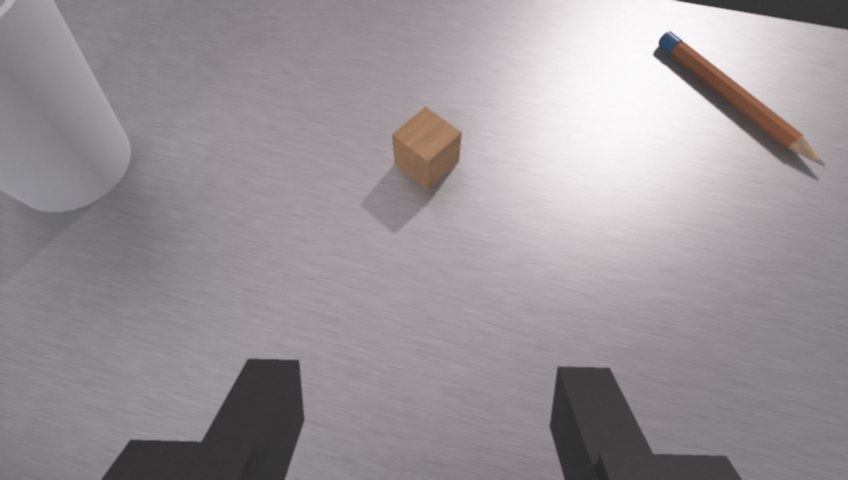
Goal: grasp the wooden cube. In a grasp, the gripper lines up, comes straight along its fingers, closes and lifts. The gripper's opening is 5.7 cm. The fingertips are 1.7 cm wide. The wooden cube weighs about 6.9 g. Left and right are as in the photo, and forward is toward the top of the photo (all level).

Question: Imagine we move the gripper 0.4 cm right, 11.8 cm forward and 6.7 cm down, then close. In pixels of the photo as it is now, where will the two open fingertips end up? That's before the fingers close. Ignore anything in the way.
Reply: (369, 152) and (498, 155)

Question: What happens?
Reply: It slips out of the fingers as they lift.
